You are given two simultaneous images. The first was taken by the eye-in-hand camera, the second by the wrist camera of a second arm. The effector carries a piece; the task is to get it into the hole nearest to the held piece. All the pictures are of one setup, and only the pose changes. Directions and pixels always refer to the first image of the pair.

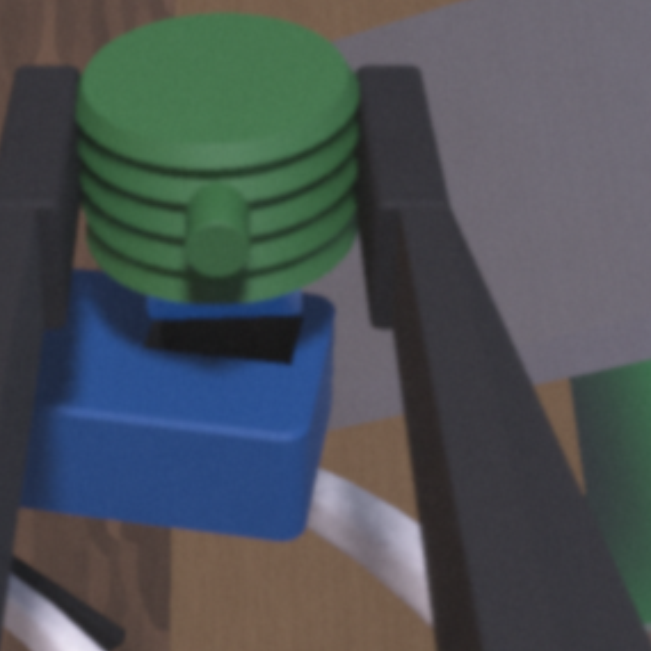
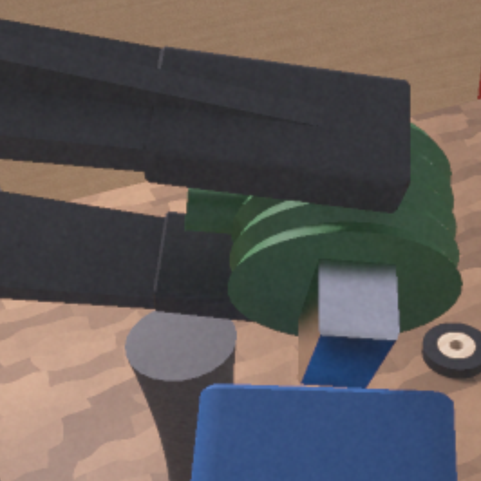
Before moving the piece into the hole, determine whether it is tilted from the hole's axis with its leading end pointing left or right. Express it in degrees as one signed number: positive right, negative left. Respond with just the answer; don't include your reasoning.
+2

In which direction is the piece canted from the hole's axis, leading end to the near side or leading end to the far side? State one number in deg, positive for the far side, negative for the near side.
+2

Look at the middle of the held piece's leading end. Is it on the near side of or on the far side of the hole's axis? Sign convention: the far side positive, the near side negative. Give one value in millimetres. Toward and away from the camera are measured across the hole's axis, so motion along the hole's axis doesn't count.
-1.7

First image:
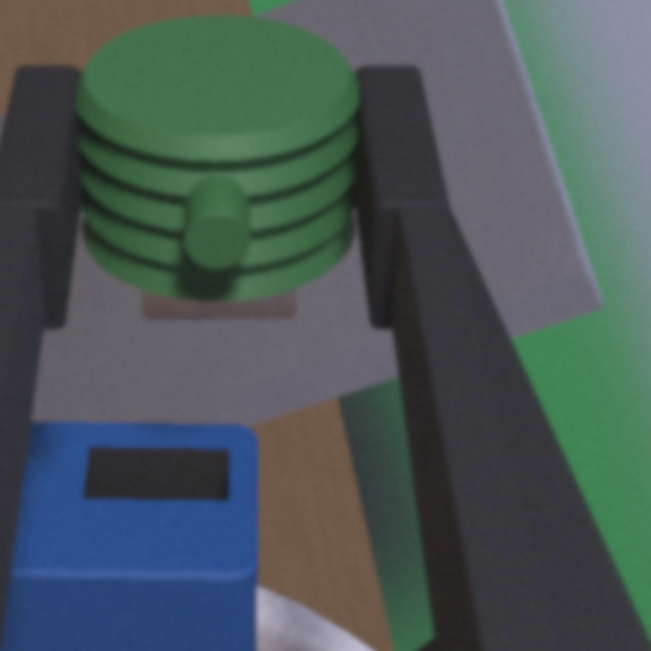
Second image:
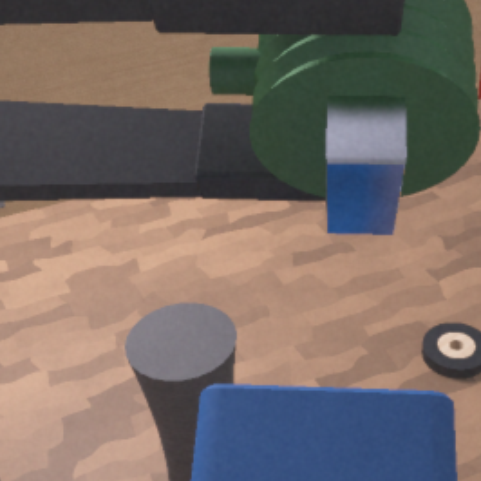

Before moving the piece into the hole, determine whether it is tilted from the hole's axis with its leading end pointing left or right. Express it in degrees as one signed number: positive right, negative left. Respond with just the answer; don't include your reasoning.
+1

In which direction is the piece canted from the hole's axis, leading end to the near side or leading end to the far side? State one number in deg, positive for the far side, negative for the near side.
0
